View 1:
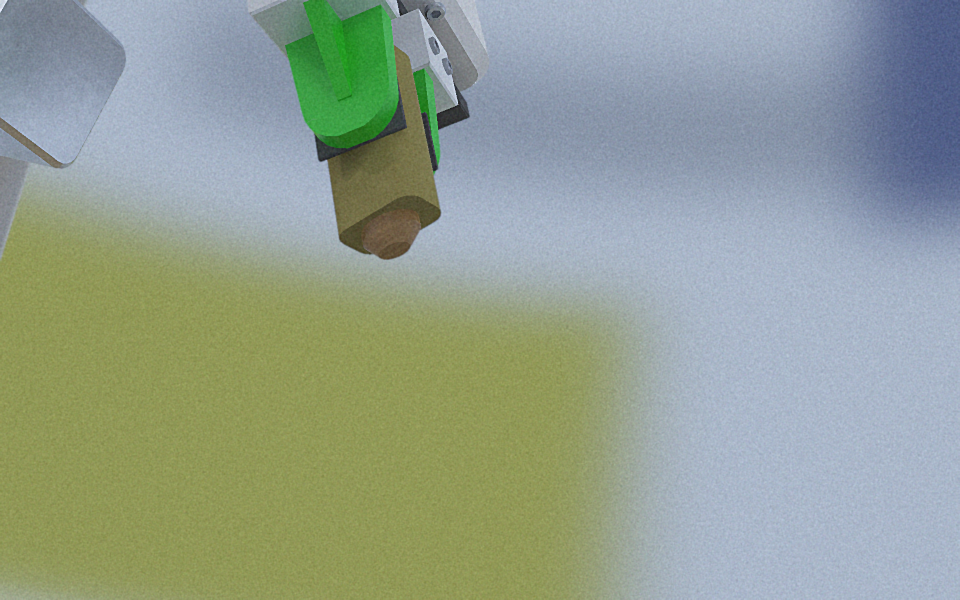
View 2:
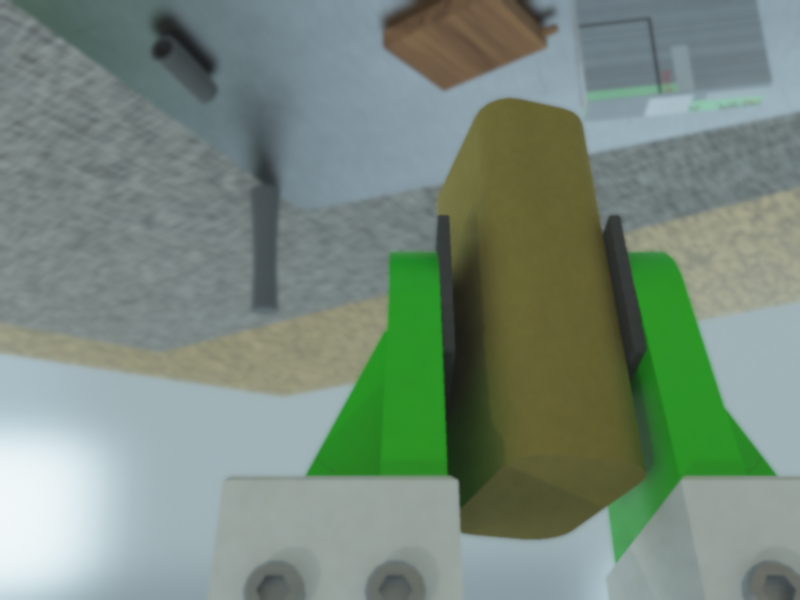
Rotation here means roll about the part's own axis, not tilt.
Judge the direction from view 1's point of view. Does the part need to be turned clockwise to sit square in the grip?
yes

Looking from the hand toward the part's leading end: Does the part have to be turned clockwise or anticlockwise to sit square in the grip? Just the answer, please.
anticlockwise
